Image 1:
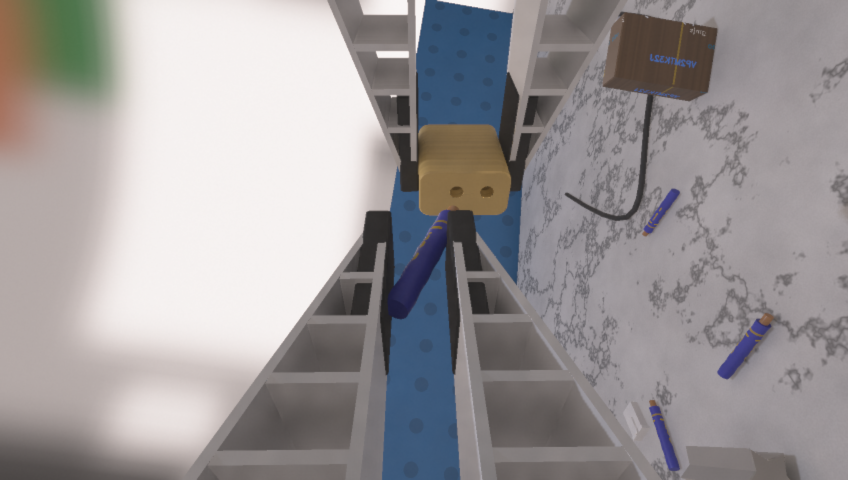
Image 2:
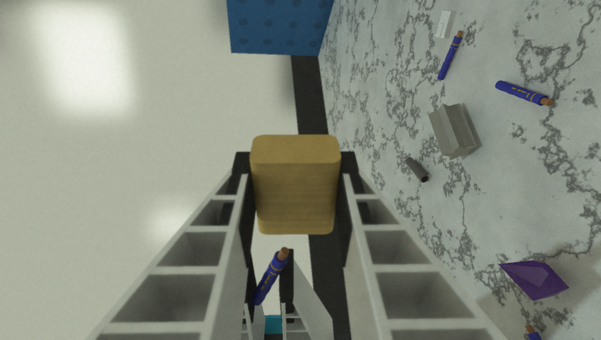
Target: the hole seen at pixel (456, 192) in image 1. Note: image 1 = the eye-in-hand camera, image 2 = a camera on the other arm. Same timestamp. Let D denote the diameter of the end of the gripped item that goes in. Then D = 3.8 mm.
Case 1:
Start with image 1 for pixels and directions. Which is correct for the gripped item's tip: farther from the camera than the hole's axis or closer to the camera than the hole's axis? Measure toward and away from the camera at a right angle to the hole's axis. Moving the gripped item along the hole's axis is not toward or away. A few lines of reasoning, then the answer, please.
Image 1: tip at [453, 210], hole at [456, 192]
Image 2: tip at [285, 250], hole at [289, 220]
Let g be the gap along the axis, d the offset away from image 1's camera, and s the offset to the right in image 1
s ≈ -1.5 mm
In image 1 it looks 5.2 mm out along the axis: 0.55 g + 0.84 d + 0.01 s = 5.2
In image 2 it looks 12.4 mm out along the axis: 0.67 g - 0.73 d + 0.13 s = 12.4
Solving: g = 14.9 mm, d = -3.6 mm
=> closer
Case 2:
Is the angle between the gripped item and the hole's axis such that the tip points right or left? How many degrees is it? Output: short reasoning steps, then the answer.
Tip at [453, 210]
30 mm back along its center line: [415, 275]
If it were straight, that would be at [462, 284]
The difference has a component of 45.4 px left
At about 4.2 px/mm, that's 45.4 / 4.2 = 10.8 mm
Its tail end leans asin(10.8 / 30) = 21° that way, so its tip points right
=> 21° right
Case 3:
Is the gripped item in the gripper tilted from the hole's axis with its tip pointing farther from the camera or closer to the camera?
farther
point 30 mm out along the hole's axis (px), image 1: [464, 253]
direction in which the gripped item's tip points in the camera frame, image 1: [0.36, -0.58, 0.74]
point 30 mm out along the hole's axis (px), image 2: [290, 264]
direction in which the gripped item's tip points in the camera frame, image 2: [0.37, -0.74, -0.55]
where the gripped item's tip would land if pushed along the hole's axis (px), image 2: [284, 227]
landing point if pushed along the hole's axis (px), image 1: [450, 183]
